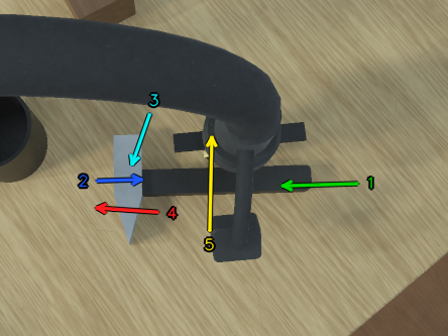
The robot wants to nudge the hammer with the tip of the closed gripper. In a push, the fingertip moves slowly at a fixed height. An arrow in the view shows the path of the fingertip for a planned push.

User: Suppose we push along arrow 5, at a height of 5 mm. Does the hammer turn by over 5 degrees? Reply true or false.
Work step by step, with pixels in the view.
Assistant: The push goes from (209, 230) to (211, 137).
In the view, it goes mostly up.
The center of mass is at (137, 179).
The push's line passes right of the center of mass.
Pushing up, right of the center of mass, turns it counterclockwise.
Answer: true
